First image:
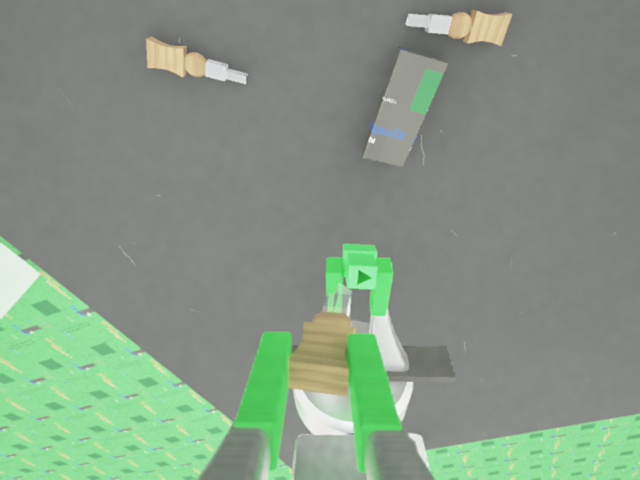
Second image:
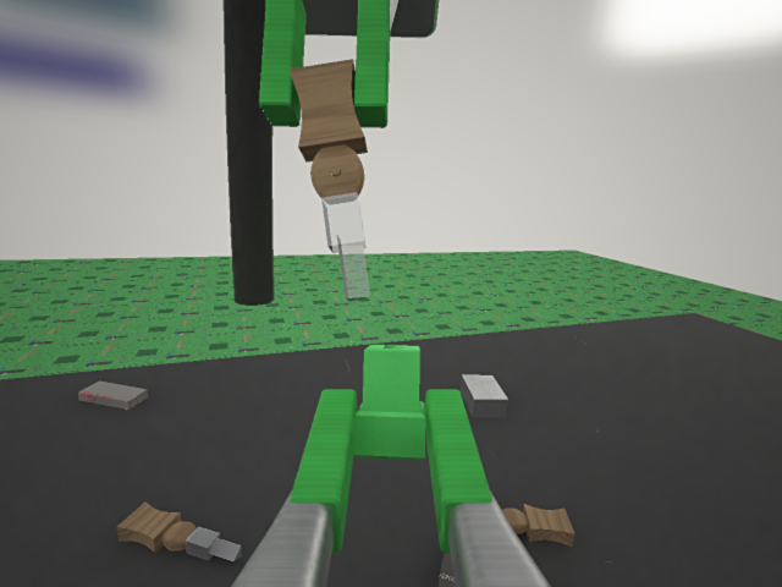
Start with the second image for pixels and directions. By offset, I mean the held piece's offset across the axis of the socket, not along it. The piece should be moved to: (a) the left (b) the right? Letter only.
b
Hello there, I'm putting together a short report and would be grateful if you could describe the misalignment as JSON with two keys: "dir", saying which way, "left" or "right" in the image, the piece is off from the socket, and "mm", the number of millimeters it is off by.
{"dir": "left", "mm": 9}
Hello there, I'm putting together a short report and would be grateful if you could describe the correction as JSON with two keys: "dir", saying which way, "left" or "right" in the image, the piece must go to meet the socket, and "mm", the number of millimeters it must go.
{"dir": "right", "mm": 9}
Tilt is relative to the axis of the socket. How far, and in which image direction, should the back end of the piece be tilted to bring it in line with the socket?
10° to the right
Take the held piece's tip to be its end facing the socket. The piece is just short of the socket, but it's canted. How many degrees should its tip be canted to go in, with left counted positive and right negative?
+10°
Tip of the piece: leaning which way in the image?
Right
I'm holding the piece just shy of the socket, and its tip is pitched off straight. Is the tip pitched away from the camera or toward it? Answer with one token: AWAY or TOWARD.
TOWARD
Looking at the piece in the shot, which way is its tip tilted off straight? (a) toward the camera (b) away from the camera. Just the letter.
a
